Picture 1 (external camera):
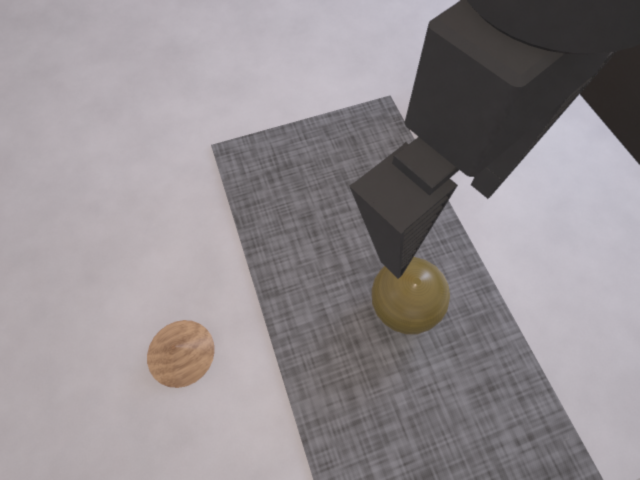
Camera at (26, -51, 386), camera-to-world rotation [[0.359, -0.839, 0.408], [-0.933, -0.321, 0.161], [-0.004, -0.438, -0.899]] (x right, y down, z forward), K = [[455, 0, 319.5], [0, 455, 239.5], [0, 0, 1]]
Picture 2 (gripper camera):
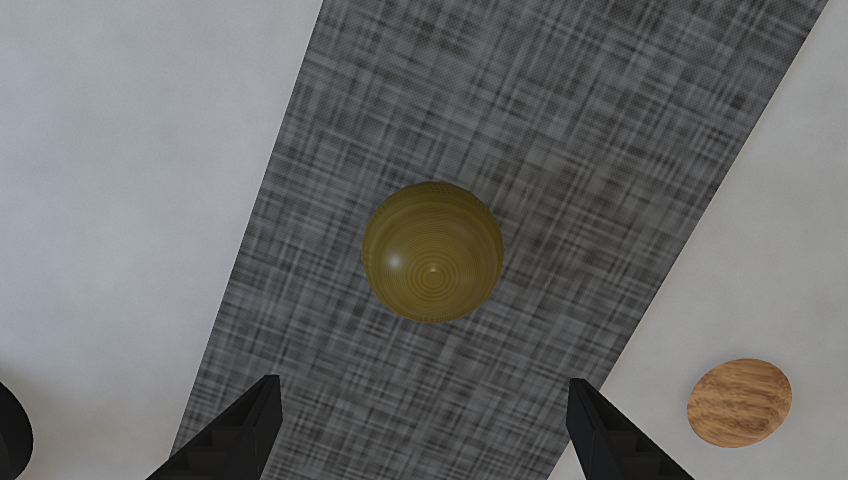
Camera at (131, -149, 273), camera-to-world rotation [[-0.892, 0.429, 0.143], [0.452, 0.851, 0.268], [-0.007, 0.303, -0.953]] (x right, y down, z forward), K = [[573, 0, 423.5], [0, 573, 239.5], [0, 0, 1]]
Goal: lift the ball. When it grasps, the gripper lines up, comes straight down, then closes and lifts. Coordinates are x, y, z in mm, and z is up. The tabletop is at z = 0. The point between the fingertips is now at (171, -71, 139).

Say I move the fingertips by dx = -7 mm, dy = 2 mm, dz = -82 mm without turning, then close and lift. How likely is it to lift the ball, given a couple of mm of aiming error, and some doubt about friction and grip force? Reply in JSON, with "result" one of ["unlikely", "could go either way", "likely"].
{"result": "unlikely"}

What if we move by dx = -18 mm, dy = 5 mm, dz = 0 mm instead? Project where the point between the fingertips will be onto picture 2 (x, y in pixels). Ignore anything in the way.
(494, 387)

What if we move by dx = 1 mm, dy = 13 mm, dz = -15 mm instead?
(441, 404)

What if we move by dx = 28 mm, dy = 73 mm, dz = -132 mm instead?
(440, 385)

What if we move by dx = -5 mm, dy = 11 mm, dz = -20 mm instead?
(455, 386)
